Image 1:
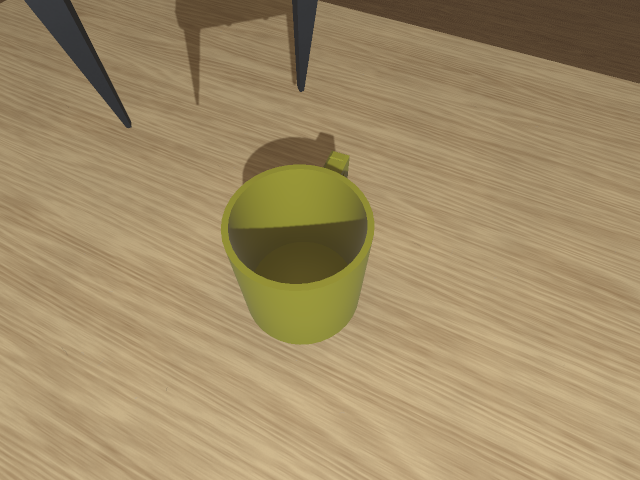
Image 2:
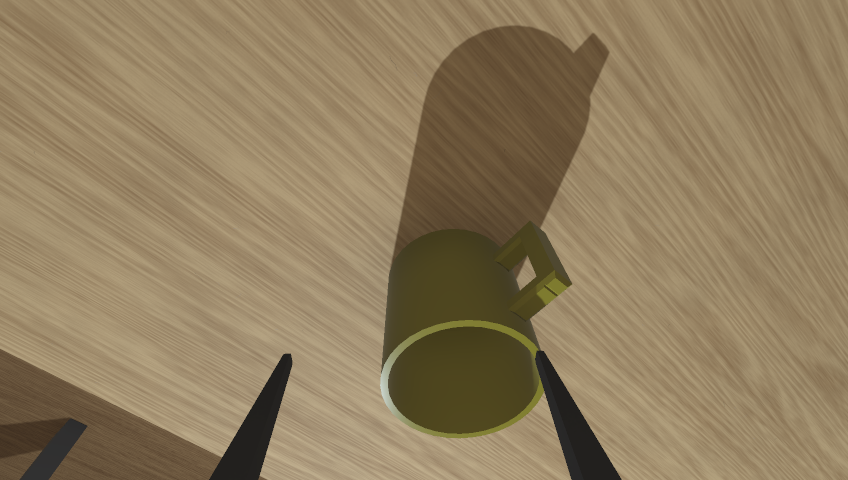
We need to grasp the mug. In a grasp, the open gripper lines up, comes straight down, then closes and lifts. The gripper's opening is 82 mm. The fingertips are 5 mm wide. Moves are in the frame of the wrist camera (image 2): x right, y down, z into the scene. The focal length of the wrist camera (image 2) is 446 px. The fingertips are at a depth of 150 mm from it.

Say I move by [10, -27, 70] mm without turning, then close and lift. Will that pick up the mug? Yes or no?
No
